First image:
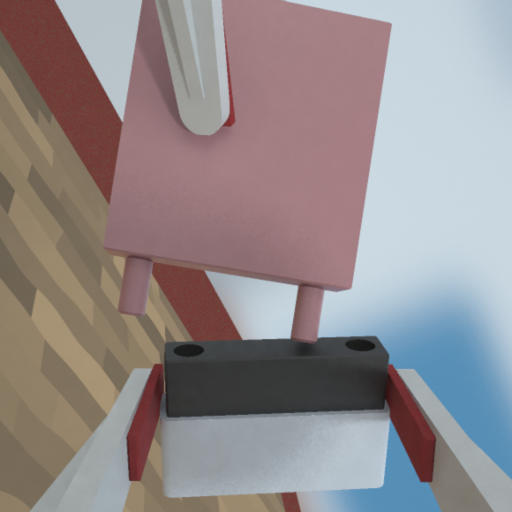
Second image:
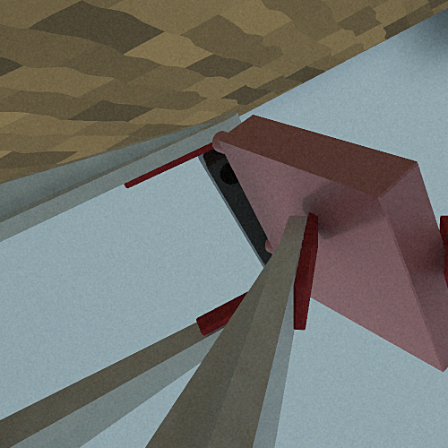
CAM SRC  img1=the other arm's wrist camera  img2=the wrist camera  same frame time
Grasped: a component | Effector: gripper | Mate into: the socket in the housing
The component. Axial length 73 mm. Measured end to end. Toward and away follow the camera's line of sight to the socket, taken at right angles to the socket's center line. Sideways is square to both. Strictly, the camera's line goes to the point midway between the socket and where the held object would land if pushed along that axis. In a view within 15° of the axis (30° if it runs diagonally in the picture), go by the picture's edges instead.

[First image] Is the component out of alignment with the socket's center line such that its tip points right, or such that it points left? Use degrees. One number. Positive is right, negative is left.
-8
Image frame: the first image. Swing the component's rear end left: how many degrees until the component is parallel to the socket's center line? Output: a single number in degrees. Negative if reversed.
+8
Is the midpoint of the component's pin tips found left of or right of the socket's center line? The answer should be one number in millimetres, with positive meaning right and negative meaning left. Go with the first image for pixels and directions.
-13
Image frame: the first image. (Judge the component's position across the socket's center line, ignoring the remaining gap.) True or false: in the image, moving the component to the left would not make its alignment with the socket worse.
False
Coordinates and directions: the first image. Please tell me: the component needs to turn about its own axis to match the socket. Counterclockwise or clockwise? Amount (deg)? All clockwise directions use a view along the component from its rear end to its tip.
1° counterclockwise
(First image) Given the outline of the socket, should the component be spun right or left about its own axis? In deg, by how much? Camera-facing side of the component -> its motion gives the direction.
1° right
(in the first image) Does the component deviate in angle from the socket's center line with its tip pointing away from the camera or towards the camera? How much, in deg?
23° towards
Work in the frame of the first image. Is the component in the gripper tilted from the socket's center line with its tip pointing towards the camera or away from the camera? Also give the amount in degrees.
23° towards
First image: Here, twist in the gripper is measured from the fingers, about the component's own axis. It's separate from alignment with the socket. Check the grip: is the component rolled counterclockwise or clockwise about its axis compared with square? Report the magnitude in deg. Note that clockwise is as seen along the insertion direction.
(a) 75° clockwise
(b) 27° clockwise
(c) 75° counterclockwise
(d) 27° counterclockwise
d
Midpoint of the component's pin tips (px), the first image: (218, 328)
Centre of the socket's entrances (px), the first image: (275, 347)
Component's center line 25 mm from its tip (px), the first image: (235, 219)
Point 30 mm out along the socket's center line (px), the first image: (278, 218)
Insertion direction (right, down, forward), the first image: [0.00, 0.93, 0.38]
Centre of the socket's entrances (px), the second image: (261, 225)
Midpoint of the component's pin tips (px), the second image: (247, 194)
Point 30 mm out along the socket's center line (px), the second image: (281, 264)
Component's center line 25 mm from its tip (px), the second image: (298, 217)
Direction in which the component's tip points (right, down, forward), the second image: [-0.66, -0.23, 0.71]
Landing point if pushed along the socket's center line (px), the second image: (245, 189)
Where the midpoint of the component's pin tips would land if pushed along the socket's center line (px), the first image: (218, 347)
